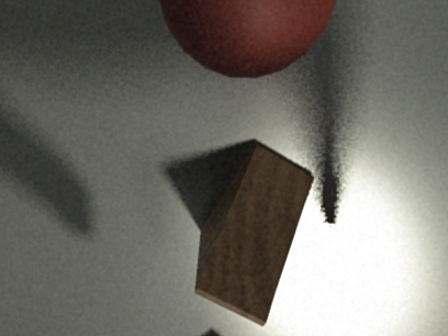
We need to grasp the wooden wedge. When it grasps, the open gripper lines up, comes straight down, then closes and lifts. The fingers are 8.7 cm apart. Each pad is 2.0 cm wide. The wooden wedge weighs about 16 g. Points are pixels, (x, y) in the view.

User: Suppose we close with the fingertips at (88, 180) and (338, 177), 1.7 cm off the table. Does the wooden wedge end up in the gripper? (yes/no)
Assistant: no
